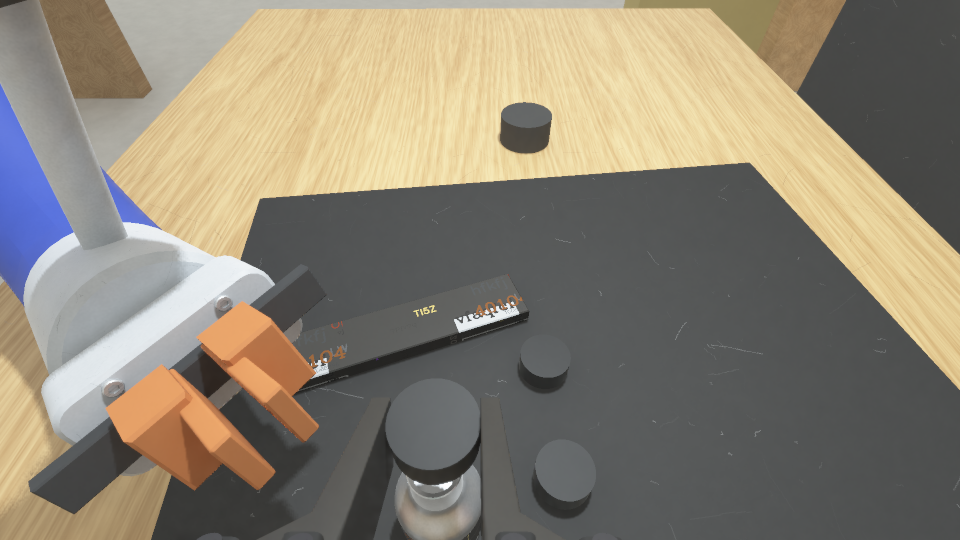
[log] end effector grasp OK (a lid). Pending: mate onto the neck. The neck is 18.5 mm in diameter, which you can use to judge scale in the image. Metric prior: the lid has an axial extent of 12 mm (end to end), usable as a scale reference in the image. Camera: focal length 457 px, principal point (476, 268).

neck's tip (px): (434, 468)
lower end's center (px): (436, 438)
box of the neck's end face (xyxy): [405, 440, 462, 499]
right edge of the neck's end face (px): (461, 462)
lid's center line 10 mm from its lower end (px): (433, 423)
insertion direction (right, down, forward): [0.00, 0.68, 0.73]
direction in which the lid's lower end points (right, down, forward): [0.00, 0.68, 0.73]
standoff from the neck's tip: 26 mm
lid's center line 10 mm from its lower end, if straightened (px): (433, 423)
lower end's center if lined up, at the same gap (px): (428, 435)
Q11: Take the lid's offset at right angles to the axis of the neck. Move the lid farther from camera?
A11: Yes
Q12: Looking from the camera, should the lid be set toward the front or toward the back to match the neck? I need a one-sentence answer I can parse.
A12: It should be set toward the back.
